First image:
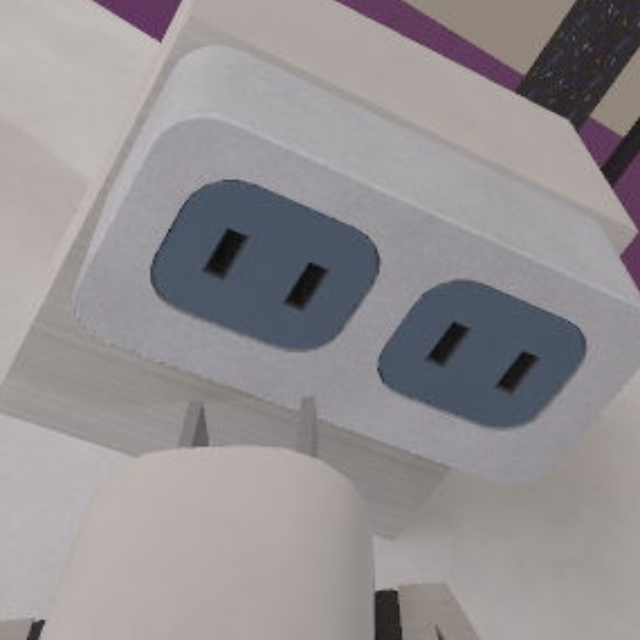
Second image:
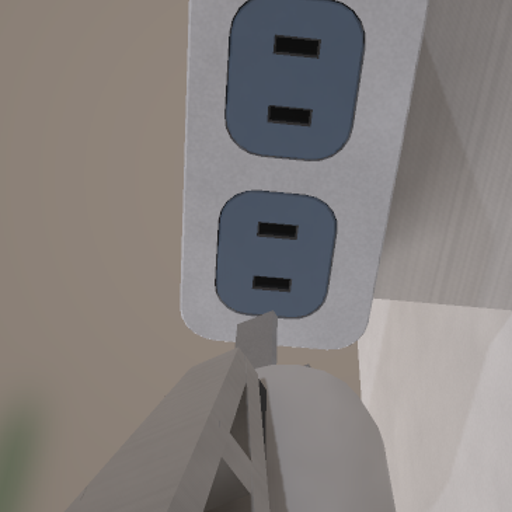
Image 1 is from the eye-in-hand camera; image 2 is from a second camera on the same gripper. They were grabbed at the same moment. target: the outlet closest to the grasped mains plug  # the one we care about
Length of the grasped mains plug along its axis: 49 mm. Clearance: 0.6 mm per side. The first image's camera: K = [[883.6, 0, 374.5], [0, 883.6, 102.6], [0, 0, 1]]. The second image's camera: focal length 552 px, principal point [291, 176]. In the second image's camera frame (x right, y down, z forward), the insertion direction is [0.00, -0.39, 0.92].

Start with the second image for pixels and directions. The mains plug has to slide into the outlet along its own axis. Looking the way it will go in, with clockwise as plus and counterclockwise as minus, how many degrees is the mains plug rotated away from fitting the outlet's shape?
-32.3°
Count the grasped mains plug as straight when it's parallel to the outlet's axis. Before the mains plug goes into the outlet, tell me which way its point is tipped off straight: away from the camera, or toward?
Toward
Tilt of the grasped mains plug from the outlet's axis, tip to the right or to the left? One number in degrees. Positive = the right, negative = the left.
-0.8
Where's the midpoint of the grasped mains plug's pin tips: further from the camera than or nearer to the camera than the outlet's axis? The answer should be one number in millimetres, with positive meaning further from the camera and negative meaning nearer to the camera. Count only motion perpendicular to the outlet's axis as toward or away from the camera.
+0.1
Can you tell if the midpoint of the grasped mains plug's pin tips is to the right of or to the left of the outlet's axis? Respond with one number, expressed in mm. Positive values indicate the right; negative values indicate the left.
+1.0
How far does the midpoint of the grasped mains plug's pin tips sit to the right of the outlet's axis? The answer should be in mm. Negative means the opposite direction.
+1.0
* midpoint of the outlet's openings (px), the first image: [266, 271]
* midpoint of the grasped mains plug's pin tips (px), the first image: [255, 417]
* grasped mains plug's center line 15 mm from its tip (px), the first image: [236, 528]
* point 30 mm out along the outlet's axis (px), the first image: [258, 432]
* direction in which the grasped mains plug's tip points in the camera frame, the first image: [0.00, -0.41, 0.91]
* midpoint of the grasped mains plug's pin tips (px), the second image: [276, 345]
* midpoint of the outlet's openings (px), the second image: [274, 258]
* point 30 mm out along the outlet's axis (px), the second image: [269, 358]
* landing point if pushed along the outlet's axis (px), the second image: [279, 258]
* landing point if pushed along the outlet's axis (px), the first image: [263, 276]
